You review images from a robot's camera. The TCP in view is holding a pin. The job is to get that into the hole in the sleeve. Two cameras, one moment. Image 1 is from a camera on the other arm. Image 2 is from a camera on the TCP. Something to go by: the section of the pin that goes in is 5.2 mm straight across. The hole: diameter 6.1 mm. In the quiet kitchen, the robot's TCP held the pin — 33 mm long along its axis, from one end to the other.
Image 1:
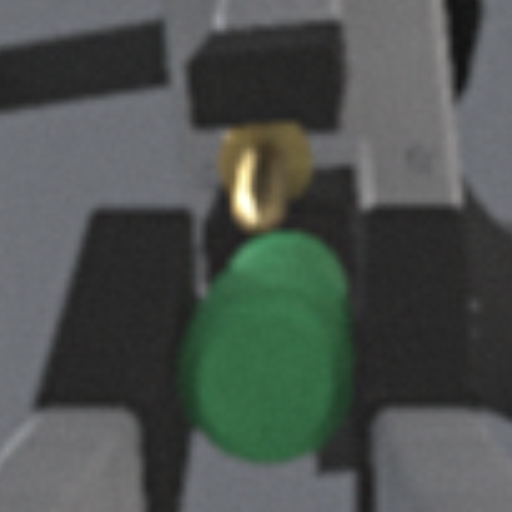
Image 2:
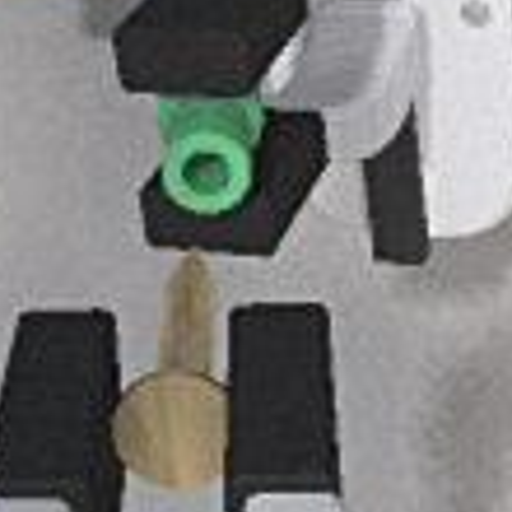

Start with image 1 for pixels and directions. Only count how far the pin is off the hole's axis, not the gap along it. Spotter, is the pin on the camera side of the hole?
No

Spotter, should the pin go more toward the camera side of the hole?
Yes

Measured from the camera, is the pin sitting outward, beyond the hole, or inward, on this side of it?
Outward

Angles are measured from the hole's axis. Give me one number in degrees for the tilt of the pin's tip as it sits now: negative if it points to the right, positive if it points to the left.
-3°

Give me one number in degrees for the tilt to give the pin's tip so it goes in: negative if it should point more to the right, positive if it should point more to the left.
+3°

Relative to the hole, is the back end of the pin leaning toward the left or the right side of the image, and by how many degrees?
Toward the left side, 3 degrees

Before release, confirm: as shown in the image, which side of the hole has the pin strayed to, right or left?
Left

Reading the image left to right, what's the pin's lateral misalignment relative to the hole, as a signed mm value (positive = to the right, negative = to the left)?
-4.4 mm
